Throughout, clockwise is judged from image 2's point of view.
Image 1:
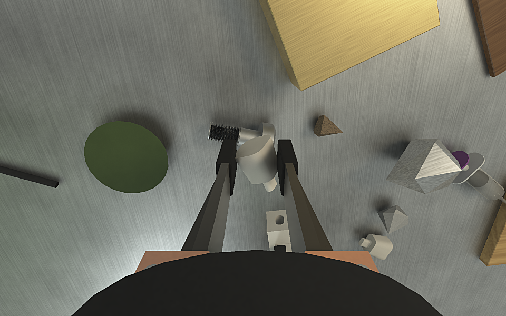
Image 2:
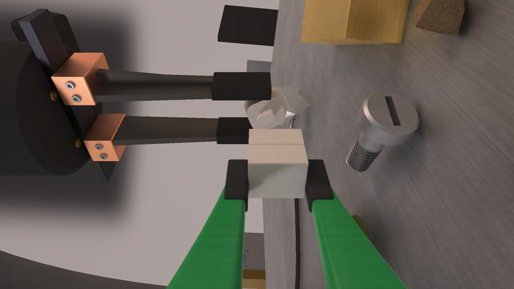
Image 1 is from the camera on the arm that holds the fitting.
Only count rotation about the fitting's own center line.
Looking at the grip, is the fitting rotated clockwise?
no
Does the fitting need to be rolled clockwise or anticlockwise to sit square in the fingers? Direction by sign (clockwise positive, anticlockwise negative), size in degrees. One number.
24
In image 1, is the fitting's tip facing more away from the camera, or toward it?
away
